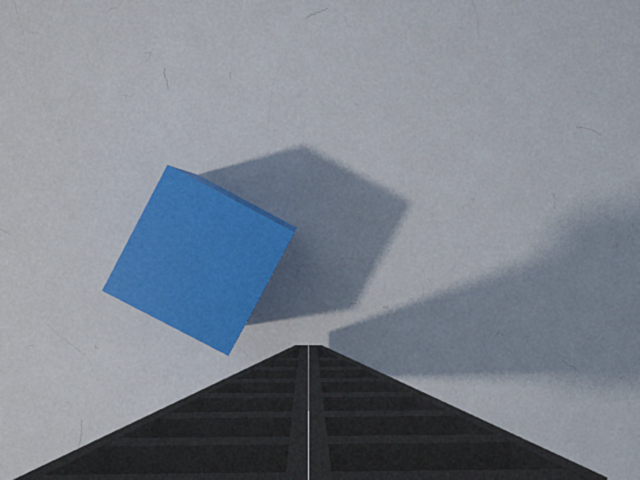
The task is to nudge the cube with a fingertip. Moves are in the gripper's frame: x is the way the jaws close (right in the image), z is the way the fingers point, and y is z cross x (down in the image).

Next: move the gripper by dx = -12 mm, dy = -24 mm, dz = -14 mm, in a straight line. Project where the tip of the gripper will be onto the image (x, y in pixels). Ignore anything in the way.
[265, 298]

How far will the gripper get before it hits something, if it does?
About 16 mm

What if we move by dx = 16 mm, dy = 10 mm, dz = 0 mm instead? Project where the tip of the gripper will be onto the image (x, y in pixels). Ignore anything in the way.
[359, 399]
